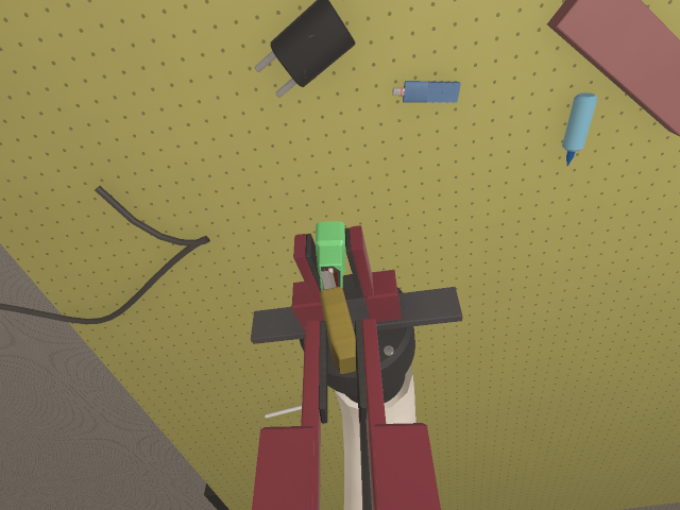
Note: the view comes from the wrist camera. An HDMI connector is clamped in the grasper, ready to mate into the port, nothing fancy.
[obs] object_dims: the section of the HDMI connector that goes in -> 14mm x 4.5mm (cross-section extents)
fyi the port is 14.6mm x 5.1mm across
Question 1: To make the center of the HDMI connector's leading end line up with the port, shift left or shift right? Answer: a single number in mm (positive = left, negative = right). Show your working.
Leading end at (327, 282), port at (331, 280)
Gap along the axis ≈ 3.2 mm
Pushed straight in, it lands at (327, 275)
Its miss has a component of 3.5 px left
Scale that way ≈ 2.54 px/mm
Offset = 3.5 / 2.54 = 1.4 mm
Final answer: -1.4
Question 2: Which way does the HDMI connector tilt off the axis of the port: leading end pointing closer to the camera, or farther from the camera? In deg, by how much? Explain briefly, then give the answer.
If it were straight, the HDMI connector would be seen about 52° from end-on
It's seen about 52° from end-on
Its back end leans 52 - 52 = 0°
Final answer: 0°
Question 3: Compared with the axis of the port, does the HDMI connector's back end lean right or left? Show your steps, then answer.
Leading end at (327, 282)
30 mm back along its center line: (344, 350)
If it were straight, that would be at (327, 352)
The difference has a component of 16.1 px right
At about 2.98 px/mm, that's 16.1 / 2.98 = 5.4 mm
Its back end leans asin(5.4 / 30) = 10° that way, so its leading end points left
Final answer: Right
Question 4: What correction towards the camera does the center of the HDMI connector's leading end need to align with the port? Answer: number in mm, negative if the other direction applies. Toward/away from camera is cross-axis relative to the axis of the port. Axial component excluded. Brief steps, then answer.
Leading end at (327, 282), port at (331, 280)
Gap along the axis ≈ 3.2 mm
Pushed straight in, it lands at (327, 275)
Its miss has a component of 4.6 px closer to the camera
Scale that way ≈ 1.59 px/mm
Offset = 4.6 / 1.59 = 2.9 mm
Final answer: -2.9
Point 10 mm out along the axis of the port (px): (331, 300)
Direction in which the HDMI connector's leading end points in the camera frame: [-0.20, -0.72, 0.67]
